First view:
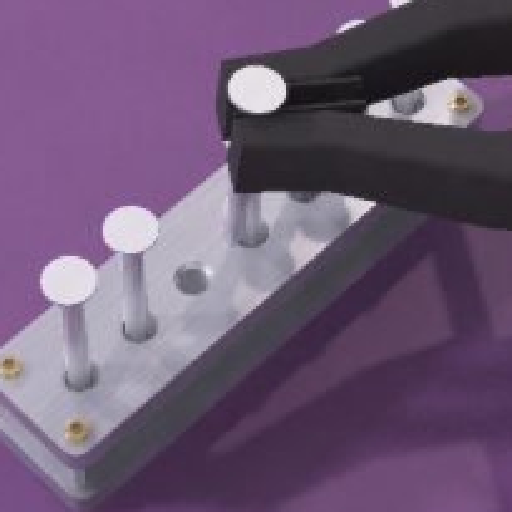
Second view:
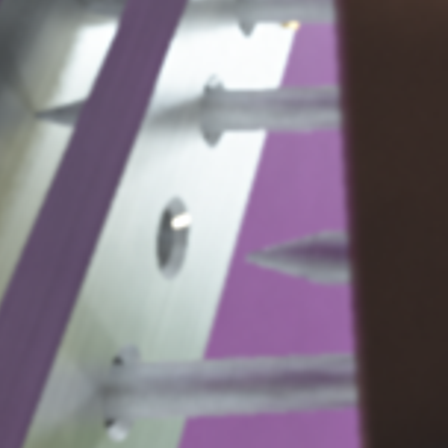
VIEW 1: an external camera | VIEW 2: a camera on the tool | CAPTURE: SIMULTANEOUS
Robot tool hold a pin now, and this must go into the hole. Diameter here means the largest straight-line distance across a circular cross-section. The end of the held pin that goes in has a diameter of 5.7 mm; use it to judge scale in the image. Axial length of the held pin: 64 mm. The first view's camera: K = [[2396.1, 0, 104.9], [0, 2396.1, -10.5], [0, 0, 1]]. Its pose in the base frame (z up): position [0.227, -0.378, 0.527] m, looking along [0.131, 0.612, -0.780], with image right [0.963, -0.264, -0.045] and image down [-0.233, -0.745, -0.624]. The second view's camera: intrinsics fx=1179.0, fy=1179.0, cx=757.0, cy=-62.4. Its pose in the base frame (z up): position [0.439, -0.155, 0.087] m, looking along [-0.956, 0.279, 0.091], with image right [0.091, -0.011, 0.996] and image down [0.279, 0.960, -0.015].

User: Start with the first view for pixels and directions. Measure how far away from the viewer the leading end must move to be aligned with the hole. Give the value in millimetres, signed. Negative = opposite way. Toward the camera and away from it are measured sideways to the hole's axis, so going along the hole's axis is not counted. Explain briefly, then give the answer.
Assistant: The first view: leading end at (229, 250), hole at (193, 278)
The second view: leading end at (247, 257), hole at (173, 237)
Let g be the gap along the axis, d the offset away from the first view's camera, and s the offset to the right in the first view
s ≈ 8.8 mm
In the first view it looks 6.3 mm out along the axis: 0.53 g + 0.85 d - 0.01 s = 6.3
In the second view it looks 7.7 mm out along the axis: 0.93 g + 0.08 d - 0.35 s = 7.7
Solving: g = 11.6 mm, d = 0.3 mm
Final answer: -0.3
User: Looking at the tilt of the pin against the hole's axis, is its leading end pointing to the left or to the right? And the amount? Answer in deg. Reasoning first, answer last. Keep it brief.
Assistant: Leading end at (229, 250)
50 mm back along its center line: (250, 127)
If it were straight, that would be at (228, 129)
The difference has a component of 22.0 px to the right
At about 4.5 px/mm, that's 22.0 / 4.5 = 4.9 mm
Its back end leans asin(4.9 / 50) = 6° that way, so its leading end points to the left
Final answer: Left, 6°
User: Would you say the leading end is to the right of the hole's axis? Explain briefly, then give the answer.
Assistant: Leading end at (229, 250), hole at (193, 278)
Gap along the axis ≈ 11.5 mm
Pushed straight in, it lands at (230, 276)
Its miss has a component of 36.3 px to the right
Scale that way ≈ 4.13 px/mm
Offset = 36.3 / 4.13 = 8.8 mm
Final answer: Yes
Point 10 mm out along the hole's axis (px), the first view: (193, 256)
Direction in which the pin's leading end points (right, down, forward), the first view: [-0.05, 0.63, 0.77]
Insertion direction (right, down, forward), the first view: [0.04, 0.62, 0.78]
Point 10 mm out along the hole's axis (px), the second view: (260, 234)
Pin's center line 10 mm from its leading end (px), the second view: (336, 257)
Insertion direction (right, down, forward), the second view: [-1.00, 0.01, -0.09]
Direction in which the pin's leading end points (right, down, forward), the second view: [-1.00, 0.00, 0.01]
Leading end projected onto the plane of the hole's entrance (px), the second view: (141, 261)
